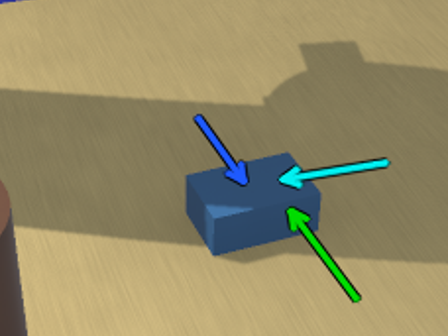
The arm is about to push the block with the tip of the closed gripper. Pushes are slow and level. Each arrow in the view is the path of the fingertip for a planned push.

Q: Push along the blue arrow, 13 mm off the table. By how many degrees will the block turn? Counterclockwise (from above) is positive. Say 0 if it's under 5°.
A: 0

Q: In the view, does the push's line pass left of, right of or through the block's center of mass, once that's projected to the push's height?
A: Through it

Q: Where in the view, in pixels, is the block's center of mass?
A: [251, 203]

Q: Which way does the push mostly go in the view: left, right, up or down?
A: down

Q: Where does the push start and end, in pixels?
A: From [198, 118] to [243, 181]
